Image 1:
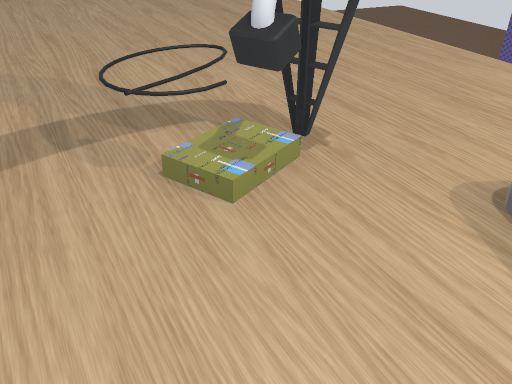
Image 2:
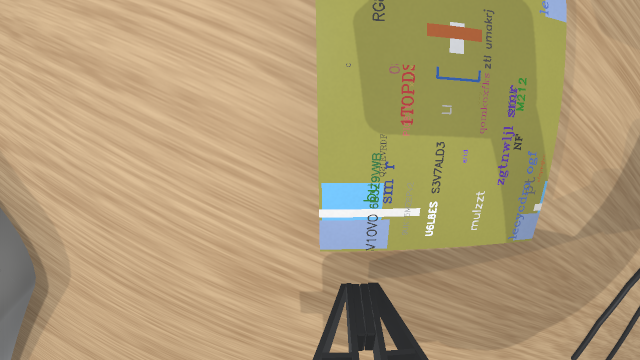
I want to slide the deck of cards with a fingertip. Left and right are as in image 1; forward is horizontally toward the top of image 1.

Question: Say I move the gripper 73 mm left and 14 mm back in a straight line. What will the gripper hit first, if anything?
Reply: The deck of cards
